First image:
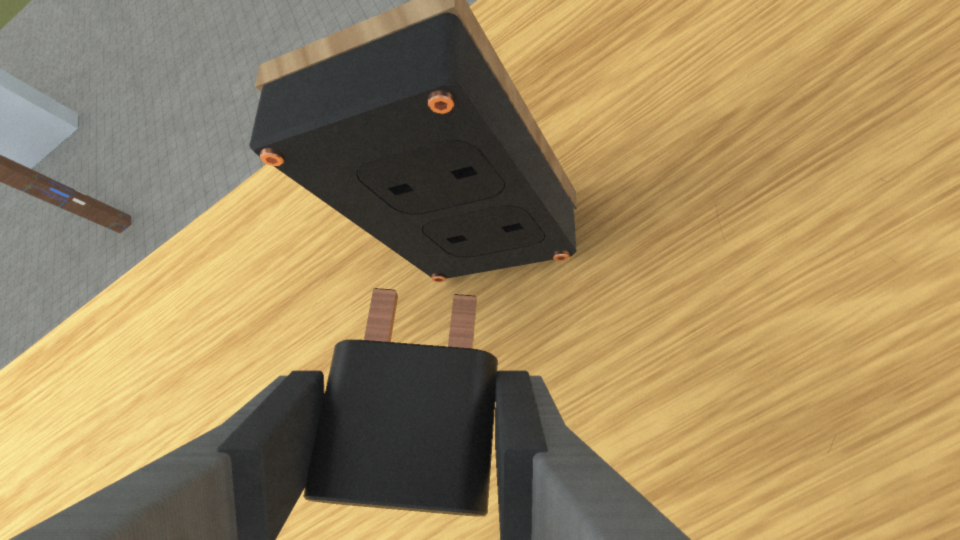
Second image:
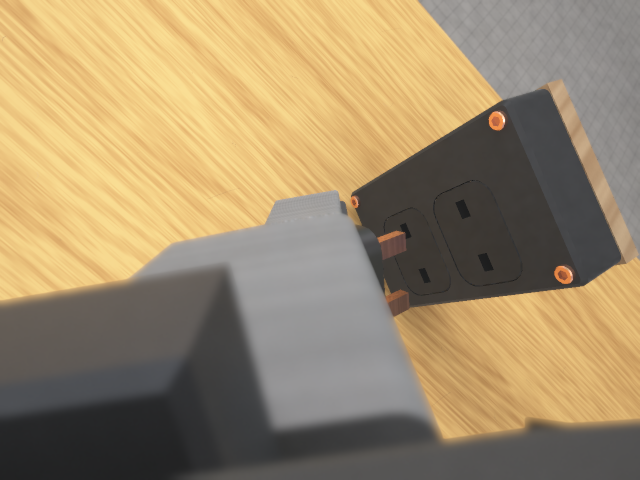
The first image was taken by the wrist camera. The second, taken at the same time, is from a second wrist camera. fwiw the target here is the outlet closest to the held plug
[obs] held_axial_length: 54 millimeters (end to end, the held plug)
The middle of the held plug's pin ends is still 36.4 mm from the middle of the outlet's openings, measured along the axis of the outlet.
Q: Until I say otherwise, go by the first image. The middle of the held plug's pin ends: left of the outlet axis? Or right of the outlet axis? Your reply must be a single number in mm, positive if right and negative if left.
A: 0.0

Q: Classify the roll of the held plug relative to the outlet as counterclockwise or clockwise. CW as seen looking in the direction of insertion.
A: Clockwise

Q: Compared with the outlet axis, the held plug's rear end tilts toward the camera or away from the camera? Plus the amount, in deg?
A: Toward, 2.4°

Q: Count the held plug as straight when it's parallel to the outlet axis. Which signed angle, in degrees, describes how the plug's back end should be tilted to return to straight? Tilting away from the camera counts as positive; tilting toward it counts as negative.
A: +2.4°

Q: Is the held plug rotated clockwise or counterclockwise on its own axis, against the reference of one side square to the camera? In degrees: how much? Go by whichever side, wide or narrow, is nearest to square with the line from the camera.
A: Counterclockwise, 8.1°
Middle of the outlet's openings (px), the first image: (431, 181)
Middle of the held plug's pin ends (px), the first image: (425, 294)
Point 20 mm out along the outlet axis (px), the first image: (428, 240)
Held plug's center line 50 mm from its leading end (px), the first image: (398, 489)
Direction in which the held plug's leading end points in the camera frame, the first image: [0.08, -0.89, 0.44]
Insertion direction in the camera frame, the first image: [0.01, -0.92, 0.40]
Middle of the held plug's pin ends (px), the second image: (404, 270)
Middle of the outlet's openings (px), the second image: (474, 235)
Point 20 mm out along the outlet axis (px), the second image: (437, 253)
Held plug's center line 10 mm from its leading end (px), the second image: (383, 279)
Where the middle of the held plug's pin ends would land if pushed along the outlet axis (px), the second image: (474, 235)
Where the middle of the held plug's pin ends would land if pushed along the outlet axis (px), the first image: (431, 181)

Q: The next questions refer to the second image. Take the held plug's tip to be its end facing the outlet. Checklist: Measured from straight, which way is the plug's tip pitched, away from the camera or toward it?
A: The tip is pitched 4.5° away from the camera.
